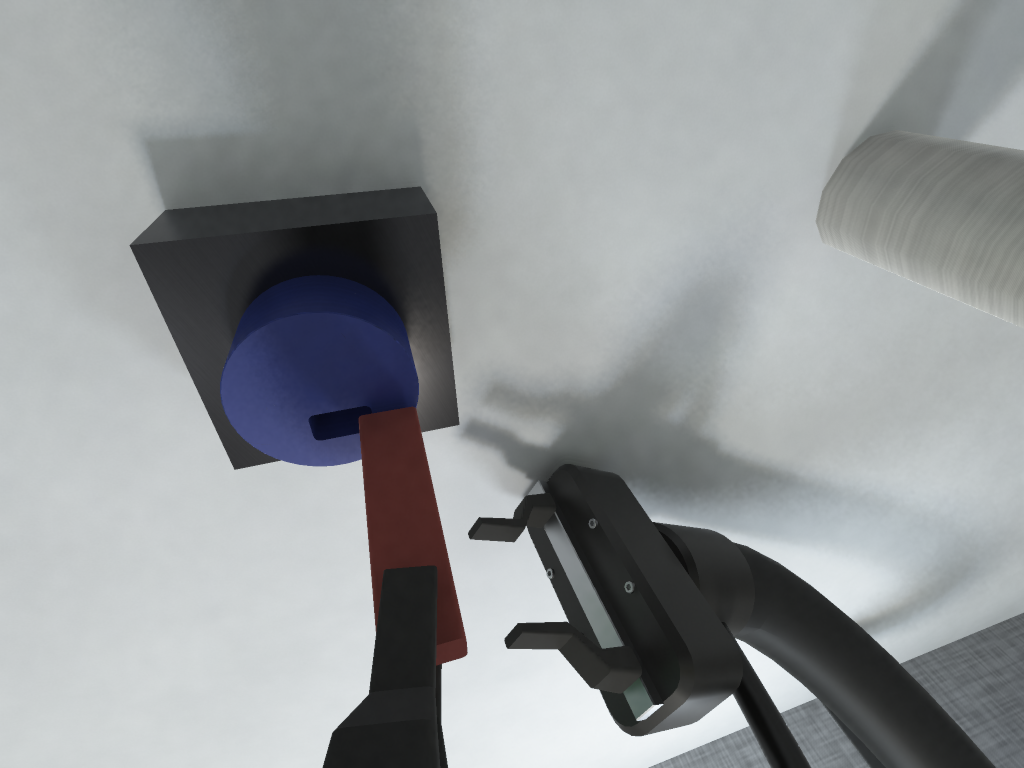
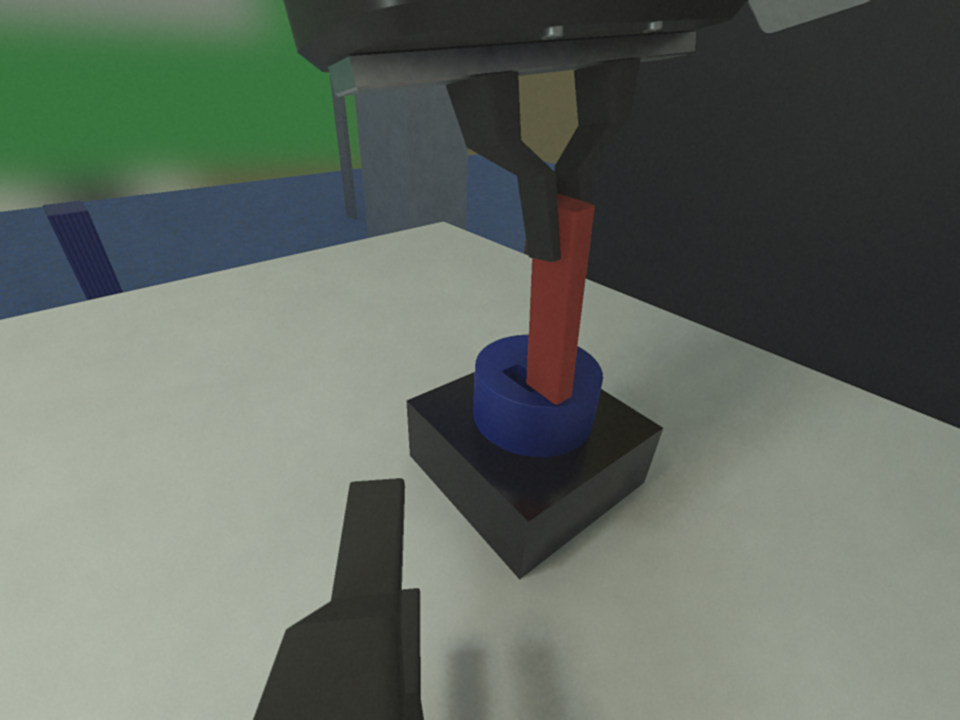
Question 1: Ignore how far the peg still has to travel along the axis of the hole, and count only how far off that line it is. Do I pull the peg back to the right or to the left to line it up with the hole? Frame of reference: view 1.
left

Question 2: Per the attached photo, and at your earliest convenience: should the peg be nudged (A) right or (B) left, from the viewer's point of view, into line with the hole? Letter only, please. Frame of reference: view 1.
B

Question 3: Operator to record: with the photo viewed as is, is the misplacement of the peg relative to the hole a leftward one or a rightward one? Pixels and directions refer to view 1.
Rightward

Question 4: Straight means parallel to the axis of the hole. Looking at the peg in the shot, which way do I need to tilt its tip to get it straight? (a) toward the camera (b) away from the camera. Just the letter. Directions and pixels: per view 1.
b

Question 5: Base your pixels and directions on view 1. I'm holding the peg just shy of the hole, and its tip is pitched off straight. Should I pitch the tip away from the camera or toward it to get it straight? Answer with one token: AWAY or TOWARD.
AWAY
